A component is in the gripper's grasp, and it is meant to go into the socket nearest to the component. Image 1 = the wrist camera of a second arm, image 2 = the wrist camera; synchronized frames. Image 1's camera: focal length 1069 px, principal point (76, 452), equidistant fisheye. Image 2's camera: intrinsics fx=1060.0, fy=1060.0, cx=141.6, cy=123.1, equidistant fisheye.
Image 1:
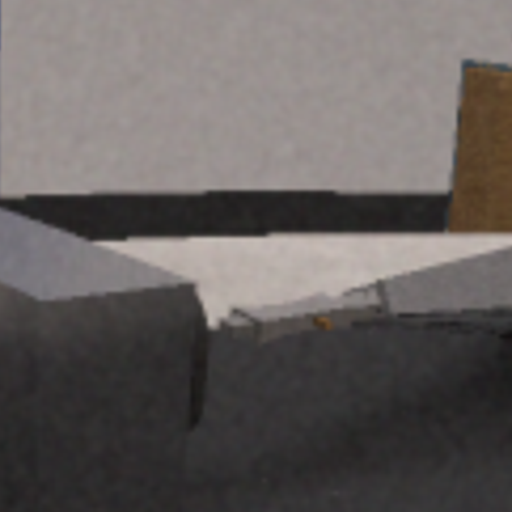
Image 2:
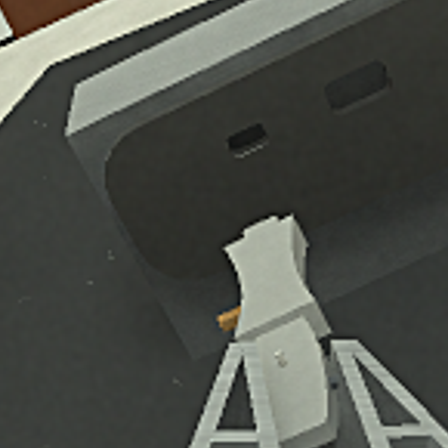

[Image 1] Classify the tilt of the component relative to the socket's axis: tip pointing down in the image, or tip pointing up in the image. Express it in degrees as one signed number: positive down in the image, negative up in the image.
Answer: 1.1

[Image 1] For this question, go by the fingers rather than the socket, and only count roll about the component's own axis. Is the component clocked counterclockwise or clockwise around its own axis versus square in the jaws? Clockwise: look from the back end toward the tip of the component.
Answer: Counterclockwise

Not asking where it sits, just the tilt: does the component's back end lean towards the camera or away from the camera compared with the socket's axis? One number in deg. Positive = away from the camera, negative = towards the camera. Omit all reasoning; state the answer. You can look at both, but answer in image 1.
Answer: -1.3
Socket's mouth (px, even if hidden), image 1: (130, 310)
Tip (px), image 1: (224, 328)
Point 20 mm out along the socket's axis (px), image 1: (199, 301)
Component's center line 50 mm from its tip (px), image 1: (370, 304)
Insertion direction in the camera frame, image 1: [-0.86, 0.18, -0.48]
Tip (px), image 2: (262, 230)
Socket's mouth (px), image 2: (247, 140)
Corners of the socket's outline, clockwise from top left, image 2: (225, 139), (260, 122), (270, 141), (235, 158)
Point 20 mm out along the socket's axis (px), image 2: (258, 179)
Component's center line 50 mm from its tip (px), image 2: (292, 382)
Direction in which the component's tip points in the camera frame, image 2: [0.03, -0.31, 0.95]
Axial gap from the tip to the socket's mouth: 26.1 mm
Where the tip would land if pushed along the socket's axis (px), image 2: (249, 175)
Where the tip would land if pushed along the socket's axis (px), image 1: (135, 341)

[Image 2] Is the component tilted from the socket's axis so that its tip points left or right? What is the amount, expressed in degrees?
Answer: Right, 1.2 degrees

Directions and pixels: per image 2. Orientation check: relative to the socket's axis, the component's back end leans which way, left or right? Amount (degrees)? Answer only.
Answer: Left, 1.2 degrees
